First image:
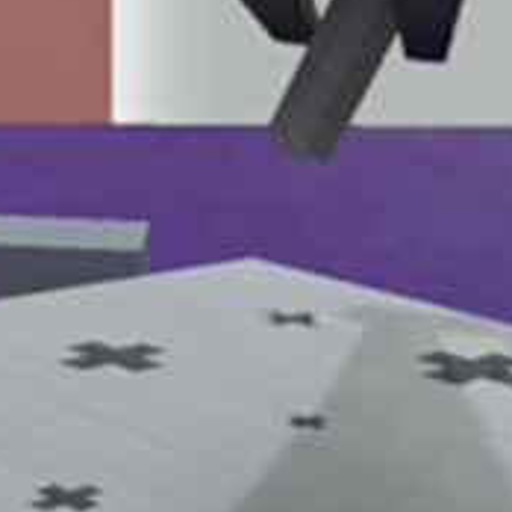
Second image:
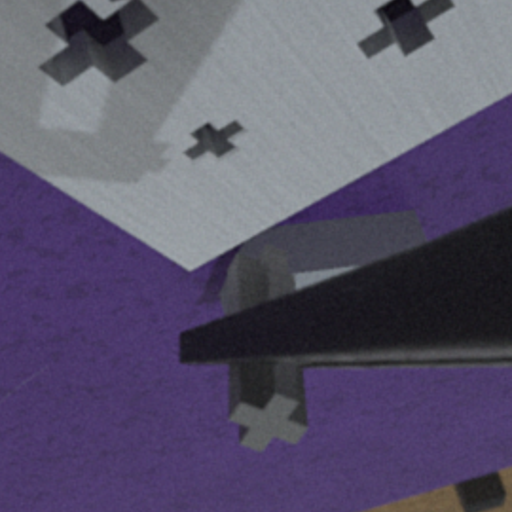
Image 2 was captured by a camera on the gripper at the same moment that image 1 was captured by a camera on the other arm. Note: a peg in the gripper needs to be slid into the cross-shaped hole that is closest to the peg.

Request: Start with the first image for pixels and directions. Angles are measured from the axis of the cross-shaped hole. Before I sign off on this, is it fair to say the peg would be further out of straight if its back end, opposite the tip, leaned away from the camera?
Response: No
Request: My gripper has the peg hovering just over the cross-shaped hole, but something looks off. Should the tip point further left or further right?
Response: Further right.
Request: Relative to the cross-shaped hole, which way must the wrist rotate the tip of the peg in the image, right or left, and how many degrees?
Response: Right, 22 degrees
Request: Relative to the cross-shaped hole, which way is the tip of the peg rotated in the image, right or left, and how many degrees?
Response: Left, 22 degrees
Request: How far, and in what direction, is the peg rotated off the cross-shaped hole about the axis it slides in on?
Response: 31 degrees counterclockwise
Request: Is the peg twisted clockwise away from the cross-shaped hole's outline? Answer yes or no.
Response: No
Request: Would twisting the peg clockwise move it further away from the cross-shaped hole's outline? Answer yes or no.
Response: No
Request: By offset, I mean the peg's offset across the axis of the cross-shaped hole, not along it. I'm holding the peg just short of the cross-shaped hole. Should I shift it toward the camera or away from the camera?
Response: I should shift it away from the camera.
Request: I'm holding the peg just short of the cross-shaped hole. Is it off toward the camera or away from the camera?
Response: It's off toward the camera.
